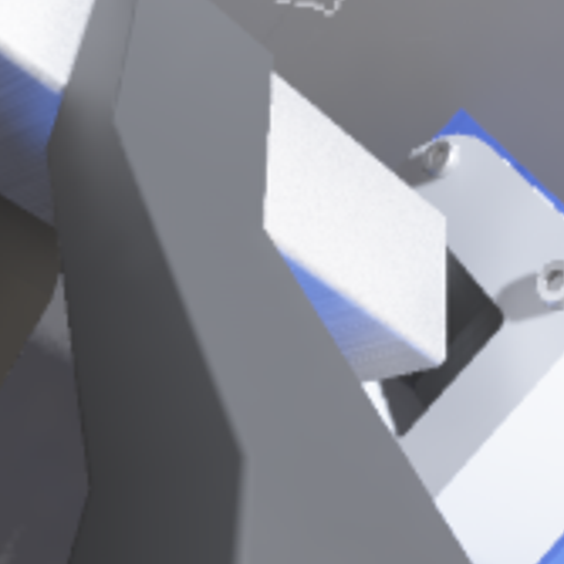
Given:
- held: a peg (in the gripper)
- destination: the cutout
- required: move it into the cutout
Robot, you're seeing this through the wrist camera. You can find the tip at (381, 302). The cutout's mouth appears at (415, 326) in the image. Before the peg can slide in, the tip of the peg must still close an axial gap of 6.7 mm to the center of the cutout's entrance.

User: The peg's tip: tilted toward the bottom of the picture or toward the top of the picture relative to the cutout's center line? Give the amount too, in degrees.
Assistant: 0 degrees
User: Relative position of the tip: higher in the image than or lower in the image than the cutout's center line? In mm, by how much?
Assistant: 0.0 mm
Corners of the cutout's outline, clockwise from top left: (430, 225), (508, 319), (397, 443), (331, 333)
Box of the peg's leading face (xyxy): [313, 212, 446, 395]
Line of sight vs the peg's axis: 44 degrees
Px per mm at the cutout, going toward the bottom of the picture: 9.1
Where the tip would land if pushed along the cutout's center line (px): (415, 326)
